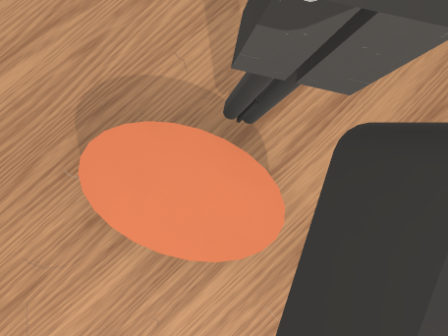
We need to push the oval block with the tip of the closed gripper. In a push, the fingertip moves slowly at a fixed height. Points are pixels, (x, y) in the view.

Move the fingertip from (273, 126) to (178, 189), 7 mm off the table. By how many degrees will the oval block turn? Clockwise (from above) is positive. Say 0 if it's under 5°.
0
